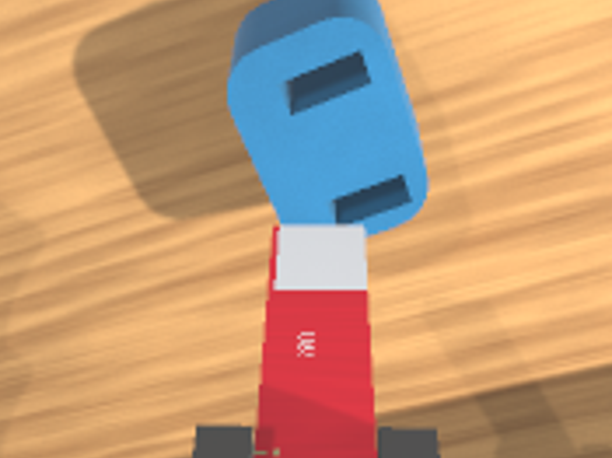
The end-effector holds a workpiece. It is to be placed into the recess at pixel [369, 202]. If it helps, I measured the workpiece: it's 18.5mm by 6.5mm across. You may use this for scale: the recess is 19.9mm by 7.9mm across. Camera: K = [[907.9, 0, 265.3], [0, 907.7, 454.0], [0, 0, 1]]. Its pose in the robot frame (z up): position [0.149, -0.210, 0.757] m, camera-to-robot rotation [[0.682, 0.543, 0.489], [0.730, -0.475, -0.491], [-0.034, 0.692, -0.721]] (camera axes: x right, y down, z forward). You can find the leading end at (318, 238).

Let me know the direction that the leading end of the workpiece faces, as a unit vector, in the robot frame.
[0.00, 0.02, -1.00]
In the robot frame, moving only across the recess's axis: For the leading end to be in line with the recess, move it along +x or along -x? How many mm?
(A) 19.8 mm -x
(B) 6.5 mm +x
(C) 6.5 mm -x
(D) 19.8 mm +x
D
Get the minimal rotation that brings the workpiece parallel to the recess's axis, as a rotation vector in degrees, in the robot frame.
[-1, 0, 0]
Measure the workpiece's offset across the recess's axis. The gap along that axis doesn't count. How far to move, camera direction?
15.9 mm away from the camera.
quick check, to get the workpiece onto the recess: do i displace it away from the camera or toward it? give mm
away from the camera, 15.9 mm
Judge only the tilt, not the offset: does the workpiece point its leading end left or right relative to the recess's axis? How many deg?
1° right
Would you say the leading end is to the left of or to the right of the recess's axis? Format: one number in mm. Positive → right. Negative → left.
-11.8
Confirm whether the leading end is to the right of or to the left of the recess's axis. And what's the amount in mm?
11.8 mm left
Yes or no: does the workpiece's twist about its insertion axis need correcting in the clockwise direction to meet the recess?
No
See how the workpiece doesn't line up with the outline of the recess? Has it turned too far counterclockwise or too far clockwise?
clockwise
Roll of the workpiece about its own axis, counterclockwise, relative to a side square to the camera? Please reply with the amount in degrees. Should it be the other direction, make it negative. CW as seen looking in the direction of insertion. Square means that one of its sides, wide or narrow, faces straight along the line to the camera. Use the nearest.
0
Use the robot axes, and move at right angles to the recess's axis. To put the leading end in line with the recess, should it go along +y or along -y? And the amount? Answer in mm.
0.0 mm
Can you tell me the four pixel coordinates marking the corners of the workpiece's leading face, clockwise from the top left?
(275, 226), (361, 226), (360, 250), (275, 250)
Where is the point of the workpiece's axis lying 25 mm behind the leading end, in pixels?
(317, 310)
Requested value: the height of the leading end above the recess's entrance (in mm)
42.4
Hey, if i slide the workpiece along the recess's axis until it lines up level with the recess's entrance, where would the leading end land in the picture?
(316, 145)
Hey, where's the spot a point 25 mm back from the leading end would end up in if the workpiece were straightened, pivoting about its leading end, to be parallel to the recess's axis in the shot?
(319, 308)
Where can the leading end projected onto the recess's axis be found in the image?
(378, 298)
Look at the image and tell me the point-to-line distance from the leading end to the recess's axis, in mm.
19.8
